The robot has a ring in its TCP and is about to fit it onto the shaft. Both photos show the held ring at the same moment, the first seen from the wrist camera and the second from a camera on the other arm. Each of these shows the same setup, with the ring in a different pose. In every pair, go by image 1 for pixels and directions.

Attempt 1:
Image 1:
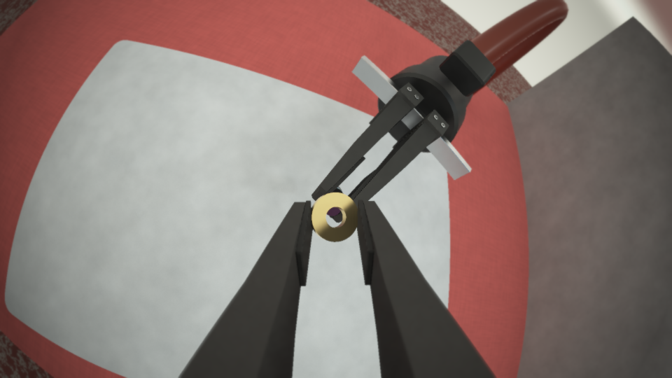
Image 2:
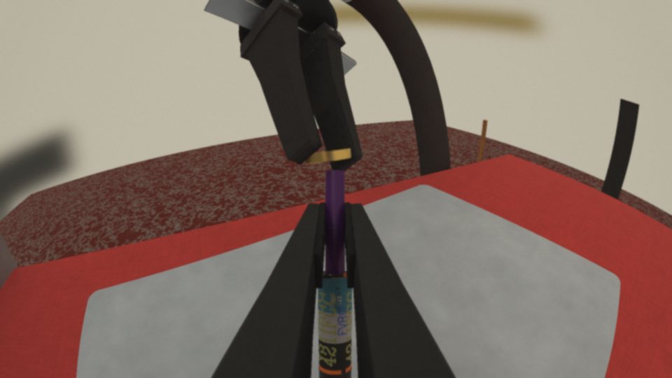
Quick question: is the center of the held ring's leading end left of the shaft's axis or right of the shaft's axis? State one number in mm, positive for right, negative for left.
0
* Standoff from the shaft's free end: 6 mm

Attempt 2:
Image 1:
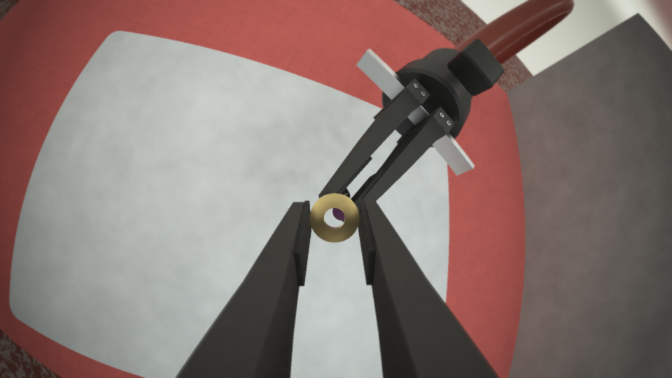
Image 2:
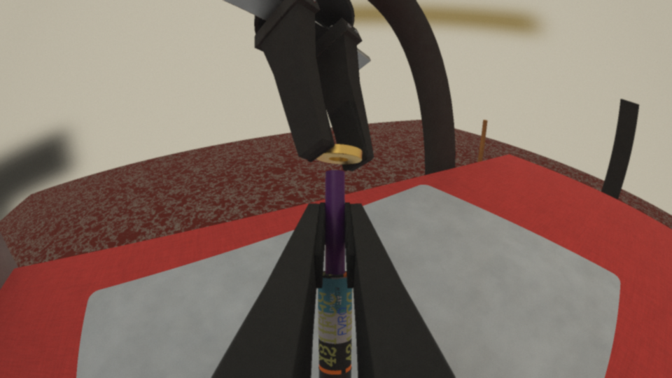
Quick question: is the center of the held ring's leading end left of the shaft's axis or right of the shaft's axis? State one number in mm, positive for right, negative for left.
-4
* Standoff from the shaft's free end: 7 mm
